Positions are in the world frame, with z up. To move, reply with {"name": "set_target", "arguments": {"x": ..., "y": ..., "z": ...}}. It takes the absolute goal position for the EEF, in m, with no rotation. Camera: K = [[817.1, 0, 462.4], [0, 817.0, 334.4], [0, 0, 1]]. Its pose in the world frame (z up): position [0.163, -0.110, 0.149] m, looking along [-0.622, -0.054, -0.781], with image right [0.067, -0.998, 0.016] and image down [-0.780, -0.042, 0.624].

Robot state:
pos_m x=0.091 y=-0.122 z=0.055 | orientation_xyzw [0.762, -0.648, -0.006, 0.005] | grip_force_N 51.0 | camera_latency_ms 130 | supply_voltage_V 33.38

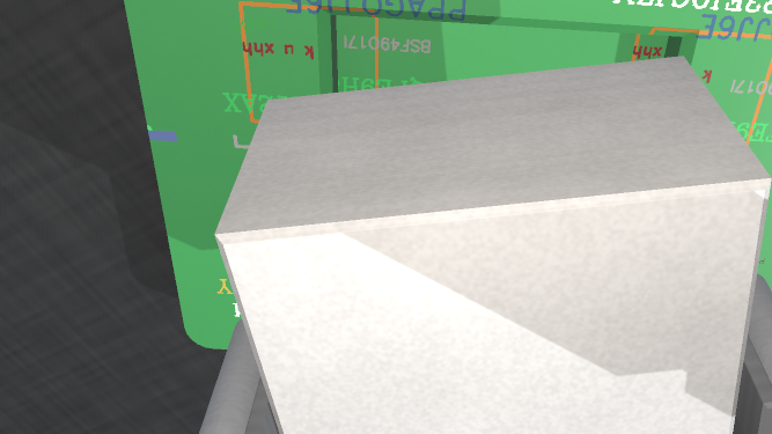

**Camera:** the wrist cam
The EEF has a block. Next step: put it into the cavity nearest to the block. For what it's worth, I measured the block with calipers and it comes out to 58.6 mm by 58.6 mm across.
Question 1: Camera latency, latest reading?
130 ms
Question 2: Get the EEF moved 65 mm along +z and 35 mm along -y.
{"name": "set_target", "arguments": {"x": 0.091, "y": -0.157, "z": 0.120}}
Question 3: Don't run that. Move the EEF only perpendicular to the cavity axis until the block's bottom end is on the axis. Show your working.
Now at x=0.091 y=-0.122 z=0.055
Move by x=-0.002 y=-0.002 z=0.000
x: 0.091 - 0.002 = 0.089
y: -0.122 - 0.002 = -0.124
z: 0.055 + 0.000 = 0.055
Final answer: {"name": "set_target", "arguments": {"x": 0.089, "y": -0.124, "z": 0.055}}
